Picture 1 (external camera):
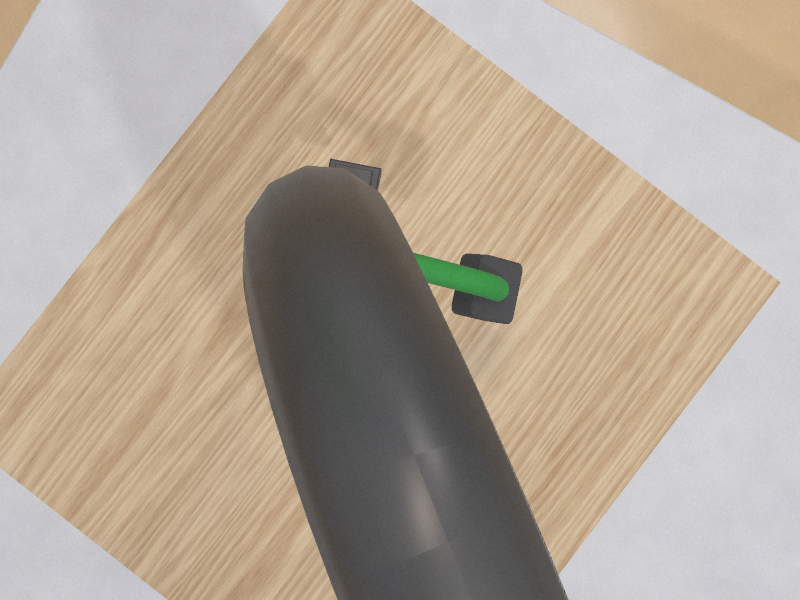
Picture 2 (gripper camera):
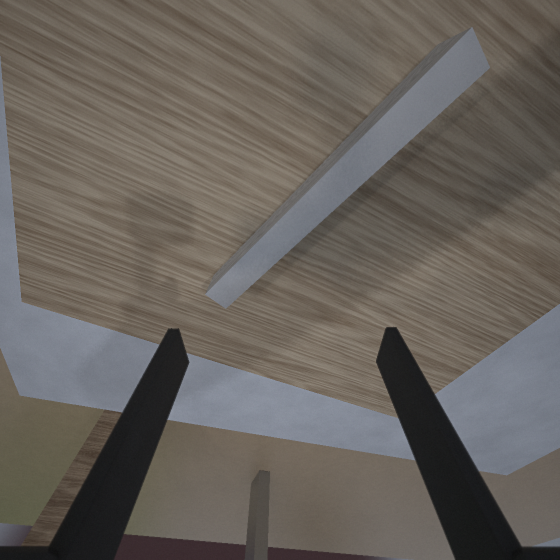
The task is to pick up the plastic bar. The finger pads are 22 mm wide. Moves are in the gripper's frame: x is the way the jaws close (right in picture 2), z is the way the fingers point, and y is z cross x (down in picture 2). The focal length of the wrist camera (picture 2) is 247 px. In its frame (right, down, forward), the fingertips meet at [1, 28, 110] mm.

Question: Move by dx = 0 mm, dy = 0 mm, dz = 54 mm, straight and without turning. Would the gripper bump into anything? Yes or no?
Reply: No

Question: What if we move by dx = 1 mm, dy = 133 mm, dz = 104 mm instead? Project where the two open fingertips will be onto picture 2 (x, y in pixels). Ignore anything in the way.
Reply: [244, 359] and [323, 358]

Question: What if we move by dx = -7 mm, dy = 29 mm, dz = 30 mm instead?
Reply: [200, 340] and [341, 340]

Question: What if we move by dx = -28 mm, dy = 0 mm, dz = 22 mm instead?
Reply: [145, 313] and [310, 312]

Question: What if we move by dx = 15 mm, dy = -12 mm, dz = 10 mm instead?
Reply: [220, 310] and [411, 309]
